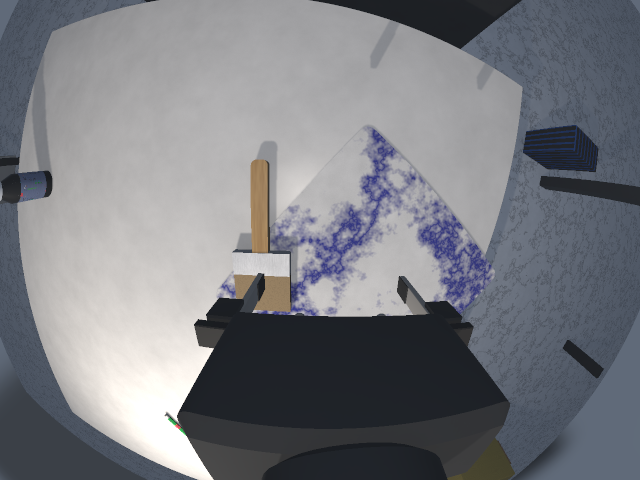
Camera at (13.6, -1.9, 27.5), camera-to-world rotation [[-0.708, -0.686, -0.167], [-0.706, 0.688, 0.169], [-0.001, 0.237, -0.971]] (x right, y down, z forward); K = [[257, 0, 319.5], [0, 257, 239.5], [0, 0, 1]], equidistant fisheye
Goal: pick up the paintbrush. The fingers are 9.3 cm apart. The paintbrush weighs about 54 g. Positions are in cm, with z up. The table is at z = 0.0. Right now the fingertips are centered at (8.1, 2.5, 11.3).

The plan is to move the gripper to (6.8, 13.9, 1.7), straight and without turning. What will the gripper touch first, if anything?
Nothing

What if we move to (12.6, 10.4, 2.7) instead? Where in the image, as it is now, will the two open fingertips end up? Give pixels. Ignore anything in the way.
(205, 268) and (288, 272)

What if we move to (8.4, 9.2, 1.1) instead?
(243, 281) and (324, 285)
